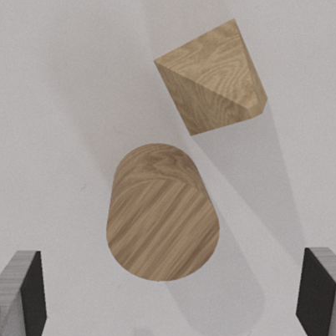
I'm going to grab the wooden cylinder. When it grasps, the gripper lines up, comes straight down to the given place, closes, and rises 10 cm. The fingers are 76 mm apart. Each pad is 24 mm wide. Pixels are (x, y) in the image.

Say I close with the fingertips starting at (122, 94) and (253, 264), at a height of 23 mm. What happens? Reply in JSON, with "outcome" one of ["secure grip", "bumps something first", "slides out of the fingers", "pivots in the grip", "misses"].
{"outcome": "secure grip"}
